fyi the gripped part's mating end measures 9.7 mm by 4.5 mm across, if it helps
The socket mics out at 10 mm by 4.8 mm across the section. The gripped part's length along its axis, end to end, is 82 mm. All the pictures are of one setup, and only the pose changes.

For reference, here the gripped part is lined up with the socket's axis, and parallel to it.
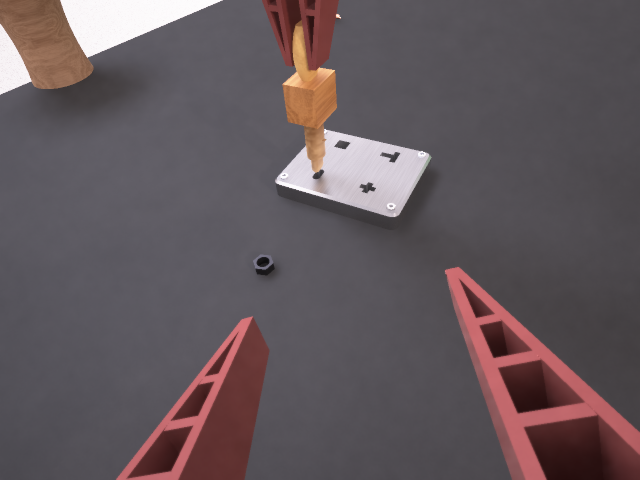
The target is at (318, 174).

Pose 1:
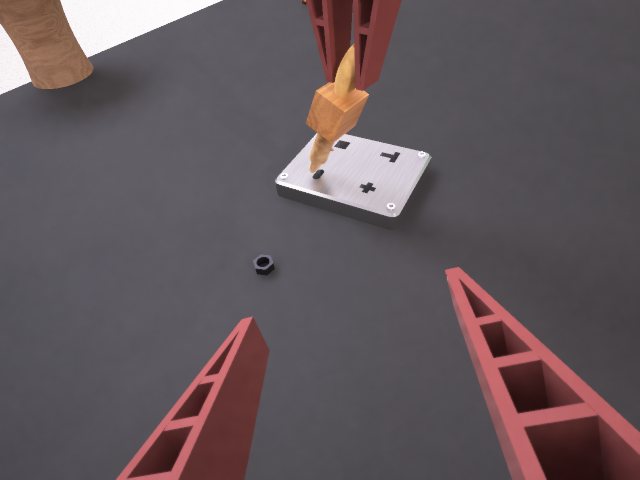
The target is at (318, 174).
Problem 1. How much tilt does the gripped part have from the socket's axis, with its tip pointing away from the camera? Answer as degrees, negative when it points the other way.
+12

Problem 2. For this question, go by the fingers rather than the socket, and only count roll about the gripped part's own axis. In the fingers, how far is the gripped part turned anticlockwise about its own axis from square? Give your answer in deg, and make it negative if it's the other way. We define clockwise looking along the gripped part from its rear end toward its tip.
+1

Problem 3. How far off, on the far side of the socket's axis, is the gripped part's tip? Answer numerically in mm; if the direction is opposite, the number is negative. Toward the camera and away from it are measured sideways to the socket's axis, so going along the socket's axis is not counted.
+0.6

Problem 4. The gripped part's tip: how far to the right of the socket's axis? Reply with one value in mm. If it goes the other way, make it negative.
-2.3

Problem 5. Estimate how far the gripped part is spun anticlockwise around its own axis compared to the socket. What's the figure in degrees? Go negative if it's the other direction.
-9
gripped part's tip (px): (314, 169)

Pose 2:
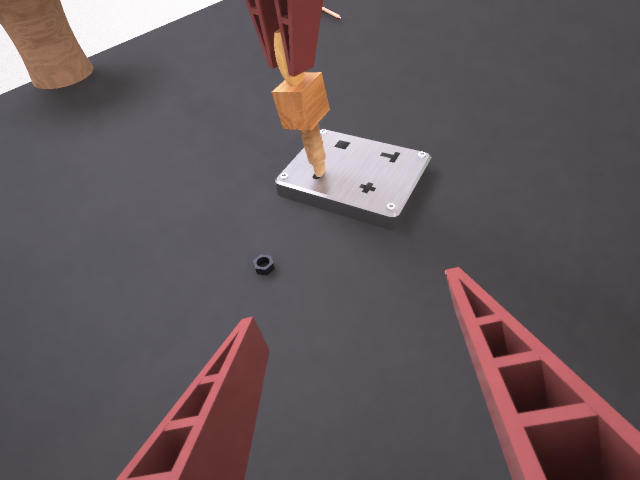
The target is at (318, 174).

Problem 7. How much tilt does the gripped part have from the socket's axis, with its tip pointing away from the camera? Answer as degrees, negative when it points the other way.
-5

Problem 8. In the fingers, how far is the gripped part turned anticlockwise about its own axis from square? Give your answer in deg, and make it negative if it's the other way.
+18

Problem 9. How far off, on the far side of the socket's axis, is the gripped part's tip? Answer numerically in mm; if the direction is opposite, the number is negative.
-0.8

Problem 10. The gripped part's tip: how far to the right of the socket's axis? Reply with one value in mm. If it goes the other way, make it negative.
+1.7

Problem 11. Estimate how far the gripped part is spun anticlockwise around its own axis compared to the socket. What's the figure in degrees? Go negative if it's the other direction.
+1
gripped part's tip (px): (321, 173)

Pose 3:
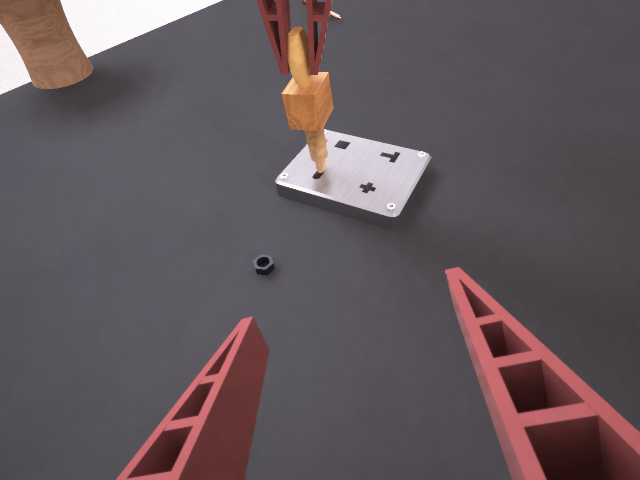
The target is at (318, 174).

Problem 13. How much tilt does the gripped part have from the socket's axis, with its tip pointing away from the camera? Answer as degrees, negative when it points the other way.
+2

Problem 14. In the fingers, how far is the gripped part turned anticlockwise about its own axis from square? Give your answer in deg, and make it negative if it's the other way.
-12

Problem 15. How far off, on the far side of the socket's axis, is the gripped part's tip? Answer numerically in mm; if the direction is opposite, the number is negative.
+4.1

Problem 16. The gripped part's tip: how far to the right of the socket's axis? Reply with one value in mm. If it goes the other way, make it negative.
+2.4

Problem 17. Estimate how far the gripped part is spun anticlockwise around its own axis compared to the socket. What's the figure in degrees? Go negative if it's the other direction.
+9
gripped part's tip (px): (321, 168)

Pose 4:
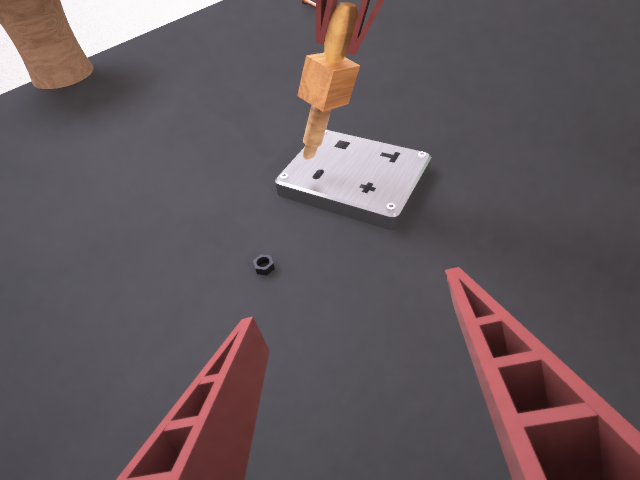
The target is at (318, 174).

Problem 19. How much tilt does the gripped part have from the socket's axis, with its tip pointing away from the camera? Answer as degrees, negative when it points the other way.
-3

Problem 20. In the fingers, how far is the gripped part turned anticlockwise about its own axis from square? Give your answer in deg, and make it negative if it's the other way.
-28

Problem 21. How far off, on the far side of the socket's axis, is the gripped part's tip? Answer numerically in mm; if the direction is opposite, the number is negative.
+1.4

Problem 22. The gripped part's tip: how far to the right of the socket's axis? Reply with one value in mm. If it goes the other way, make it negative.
-4.7

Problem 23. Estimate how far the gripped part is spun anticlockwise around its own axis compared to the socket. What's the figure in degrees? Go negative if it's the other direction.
-13
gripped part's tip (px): (308, 156)

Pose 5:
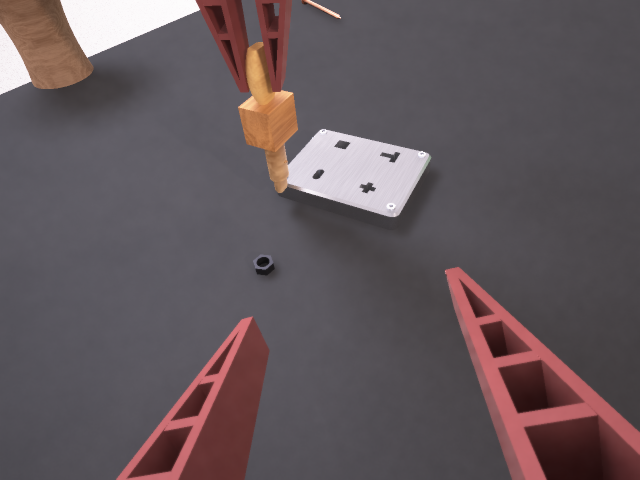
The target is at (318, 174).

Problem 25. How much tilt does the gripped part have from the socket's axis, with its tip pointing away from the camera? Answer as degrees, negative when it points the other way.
0

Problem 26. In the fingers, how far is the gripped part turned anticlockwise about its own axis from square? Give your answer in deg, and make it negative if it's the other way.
-23

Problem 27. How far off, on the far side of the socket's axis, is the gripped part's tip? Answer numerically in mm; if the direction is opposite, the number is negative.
-9.6

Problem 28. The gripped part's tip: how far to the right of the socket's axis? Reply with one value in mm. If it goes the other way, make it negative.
-22.6

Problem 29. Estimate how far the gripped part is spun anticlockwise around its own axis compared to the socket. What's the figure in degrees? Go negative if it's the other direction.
-1
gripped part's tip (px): (282, 189)
